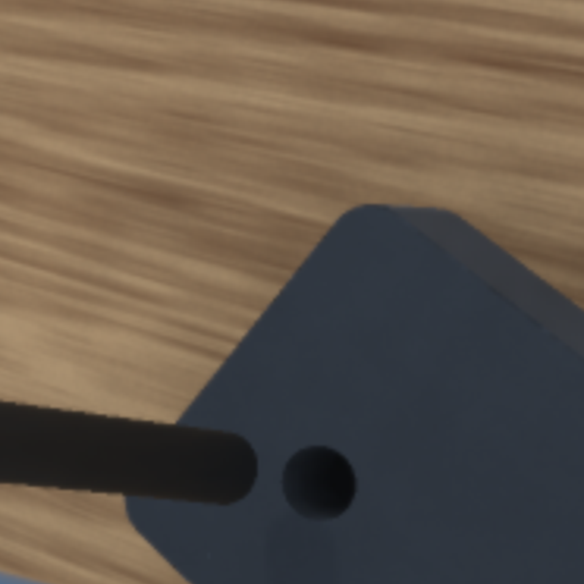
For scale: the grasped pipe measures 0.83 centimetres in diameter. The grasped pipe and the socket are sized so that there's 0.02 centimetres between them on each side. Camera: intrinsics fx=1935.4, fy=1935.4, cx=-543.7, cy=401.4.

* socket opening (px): (318, 483)
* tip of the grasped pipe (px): (224, 468)
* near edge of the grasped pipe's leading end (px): (257, 463)
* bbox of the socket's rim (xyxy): [281, 445, 356, 520]
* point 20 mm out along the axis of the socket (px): (231, 494)
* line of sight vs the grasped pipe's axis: 33°
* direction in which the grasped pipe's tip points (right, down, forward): [0.81, 0.09, 0.58]
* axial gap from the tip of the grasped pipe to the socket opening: 14 mm
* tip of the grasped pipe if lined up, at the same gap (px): (256, 491)
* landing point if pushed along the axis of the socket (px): (286, 461)

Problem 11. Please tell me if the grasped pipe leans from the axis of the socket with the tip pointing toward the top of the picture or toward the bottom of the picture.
down

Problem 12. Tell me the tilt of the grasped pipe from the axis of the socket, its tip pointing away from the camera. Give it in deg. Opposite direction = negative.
-3

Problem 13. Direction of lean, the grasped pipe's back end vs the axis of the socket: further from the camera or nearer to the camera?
further

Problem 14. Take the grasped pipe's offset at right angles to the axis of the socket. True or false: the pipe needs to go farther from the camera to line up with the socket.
False

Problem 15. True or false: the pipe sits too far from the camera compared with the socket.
True

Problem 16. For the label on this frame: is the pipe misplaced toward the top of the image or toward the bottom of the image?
Top

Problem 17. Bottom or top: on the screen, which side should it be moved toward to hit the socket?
bottom
